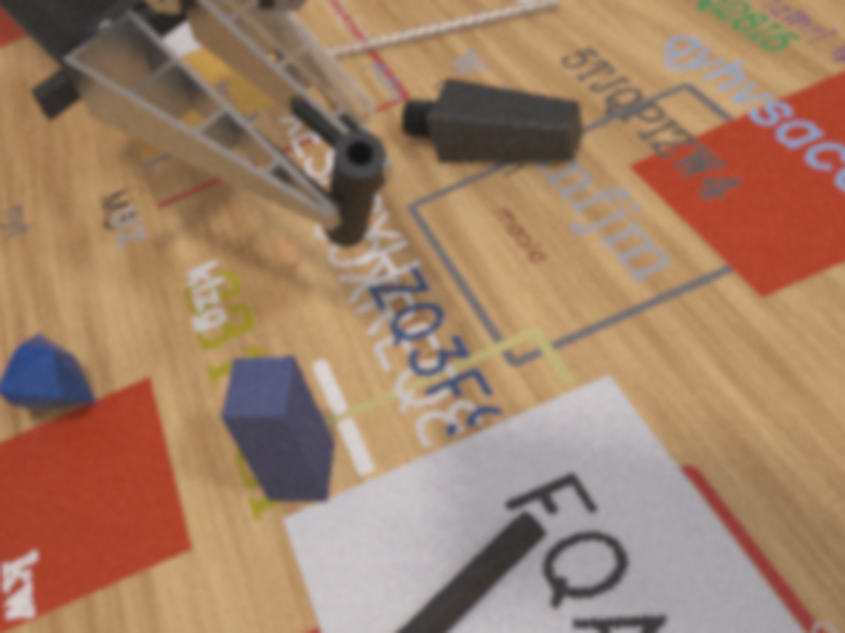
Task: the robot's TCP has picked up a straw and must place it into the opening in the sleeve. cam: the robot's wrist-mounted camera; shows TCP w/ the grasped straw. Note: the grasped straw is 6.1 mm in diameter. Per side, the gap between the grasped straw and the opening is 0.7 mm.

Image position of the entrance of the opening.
[359, 153]
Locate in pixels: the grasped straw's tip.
[362, 110]
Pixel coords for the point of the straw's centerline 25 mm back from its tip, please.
[340, 88]
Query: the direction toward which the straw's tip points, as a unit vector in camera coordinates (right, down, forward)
[0.31, 0.14, 0.94]
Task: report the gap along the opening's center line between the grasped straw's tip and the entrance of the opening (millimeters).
31
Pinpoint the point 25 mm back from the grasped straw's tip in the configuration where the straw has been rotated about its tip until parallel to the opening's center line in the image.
[372, 58]
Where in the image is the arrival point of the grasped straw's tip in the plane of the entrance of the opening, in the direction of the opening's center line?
[353, 163]
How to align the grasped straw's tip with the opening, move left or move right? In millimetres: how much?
1 mm right
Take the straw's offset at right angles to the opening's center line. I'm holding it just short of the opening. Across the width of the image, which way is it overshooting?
To the left.
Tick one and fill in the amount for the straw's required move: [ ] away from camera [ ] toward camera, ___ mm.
Away from camera, 3 mm
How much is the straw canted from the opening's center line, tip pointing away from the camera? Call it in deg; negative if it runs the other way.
17
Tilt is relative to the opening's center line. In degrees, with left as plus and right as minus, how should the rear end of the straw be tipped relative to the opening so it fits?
-12°
